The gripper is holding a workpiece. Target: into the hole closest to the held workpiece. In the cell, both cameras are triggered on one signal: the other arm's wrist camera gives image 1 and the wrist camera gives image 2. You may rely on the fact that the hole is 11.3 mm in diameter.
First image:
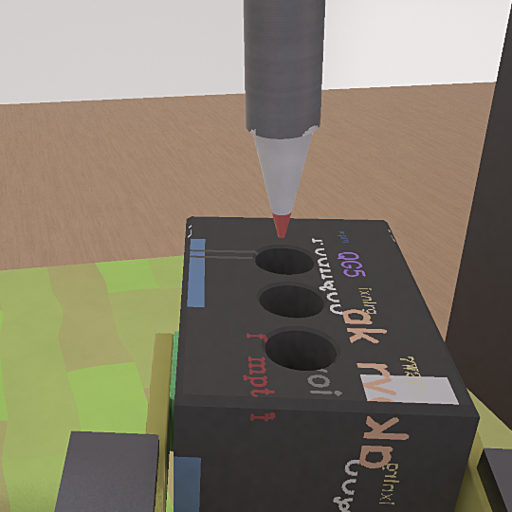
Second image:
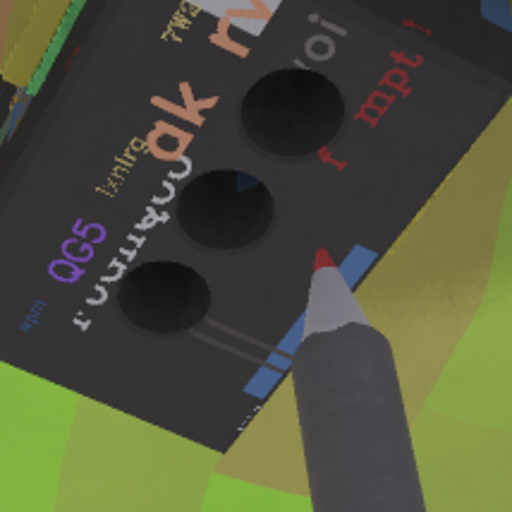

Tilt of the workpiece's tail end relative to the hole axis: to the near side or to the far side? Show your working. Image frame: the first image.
If it were straight, the workpiece would be seen about 64° from end-on
It's seen about 58° from end-on
Its tail end leans 64 - 58 = 6° to the near side, so its leading end points to the far side
So: Near side
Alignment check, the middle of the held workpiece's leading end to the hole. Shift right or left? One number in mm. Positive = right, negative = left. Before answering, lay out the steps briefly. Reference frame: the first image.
Leading end at [281, 236], hole at [300, 347]
Gap along the axis ≈ 19.1 mm
Pushed straight in, it lands at [272, 342]
Its miss has a component of 28.9 px left
Scale that way ≈ 6.35 px/mm
Offset = 28.9 / 6.35 = 4.6 mm
So: 4.6
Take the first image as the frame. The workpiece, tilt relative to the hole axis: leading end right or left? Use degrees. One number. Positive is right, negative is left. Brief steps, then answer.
Leading end at [281, 236]
20 mm back along its center line: [282, 107]
If it were straight, that would be at [293, 103]
The difference has a component of 9.4 px left
At about 7.59 px/mm, that's 9.4 / 7.59 = 1.2 mm
Its tail end leans asin(1.2 / 20) = 3° that way, so its leading end points right
So: 3
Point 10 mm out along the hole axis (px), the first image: [306, 293]
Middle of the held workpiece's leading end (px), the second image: [321, 252]
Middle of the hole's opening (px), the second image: [292, 116]
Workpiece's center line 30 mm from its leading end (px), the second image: [357, 447]
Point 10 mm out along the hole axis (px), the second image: [291, 172]
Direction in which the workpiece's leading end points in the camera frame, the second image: [-0.01, -0.75, 0.66]
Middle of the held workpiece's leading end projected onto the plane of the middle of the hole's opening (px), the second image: [321, 140]
